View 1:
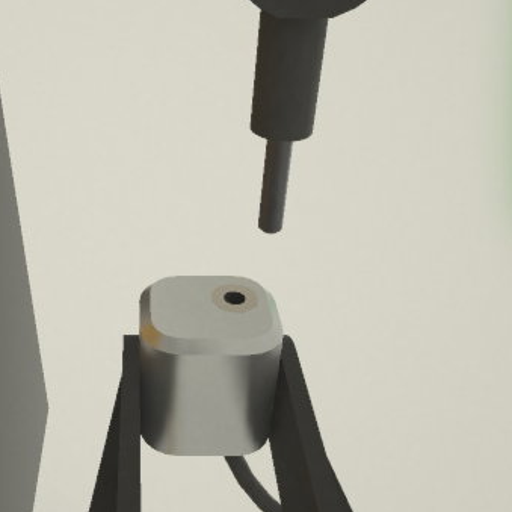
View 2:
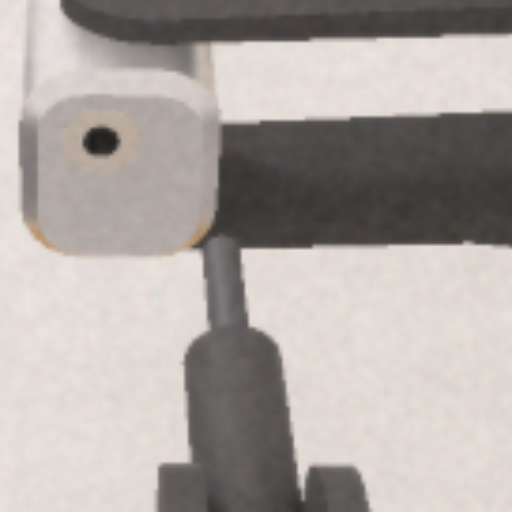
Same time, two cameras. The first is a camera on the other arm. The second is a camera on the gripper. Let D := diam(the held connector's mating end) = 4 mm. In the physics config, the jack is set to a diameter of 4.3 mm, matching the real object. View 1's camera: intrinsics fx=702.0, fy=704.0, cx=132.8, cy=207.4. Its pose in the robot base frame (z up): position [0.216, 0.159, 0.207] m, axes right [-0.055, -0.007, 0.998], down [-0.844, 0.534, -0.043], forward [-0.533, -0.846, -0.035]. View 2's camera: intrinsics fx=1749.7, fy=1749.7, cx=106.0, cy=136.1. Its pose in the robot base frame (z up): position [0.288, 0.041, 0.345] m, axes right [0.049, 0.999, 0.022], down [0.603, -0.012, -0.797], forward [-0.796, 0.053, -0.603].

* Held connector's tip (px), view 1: [269, 229]
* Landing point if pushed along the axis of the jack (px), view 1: [257, 339]
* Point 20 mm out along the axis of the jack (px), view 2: [102, 246]
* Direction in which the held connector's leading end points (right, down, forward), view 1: [0.00, 0.87, 0.50]
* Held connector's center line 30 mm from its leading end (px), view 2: [241, 450]
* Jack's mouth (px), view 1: [234, 298]
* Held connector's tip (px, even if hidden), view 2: [220, 247]
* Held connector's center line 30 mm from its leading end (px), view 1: [289, 51]
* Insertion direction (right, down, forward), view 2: [-0.01, -0.56, 0.83]

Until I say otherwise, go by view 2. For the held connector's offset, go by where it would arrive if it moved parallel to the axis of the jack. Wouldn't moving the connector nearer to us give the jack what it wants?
No
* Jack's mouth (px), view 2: [101, 141]
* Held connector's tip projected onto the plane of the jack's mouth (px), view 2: [207, 123]
